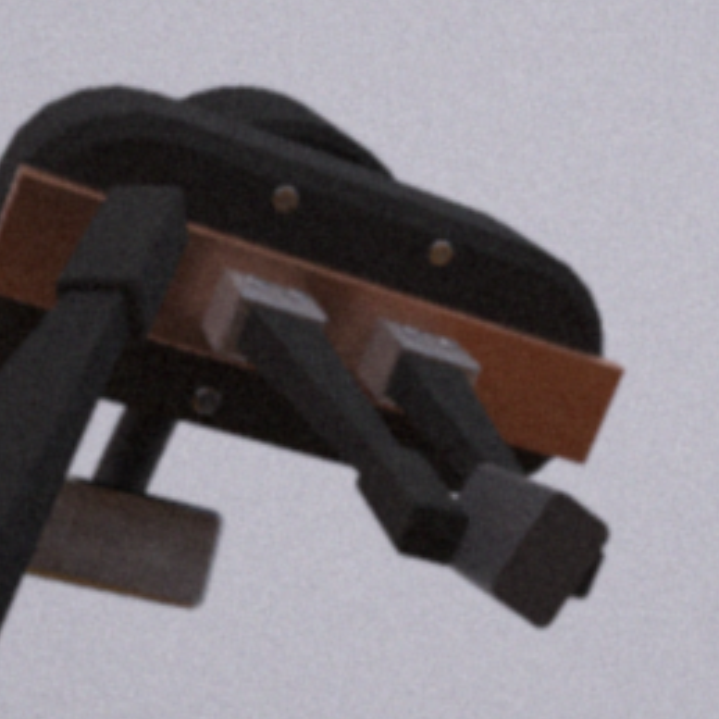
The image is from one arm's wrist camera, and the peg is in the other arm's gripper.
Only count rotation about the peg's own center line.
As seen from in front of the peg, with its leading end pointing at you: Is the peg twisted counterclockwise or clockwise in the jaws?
Clockwise
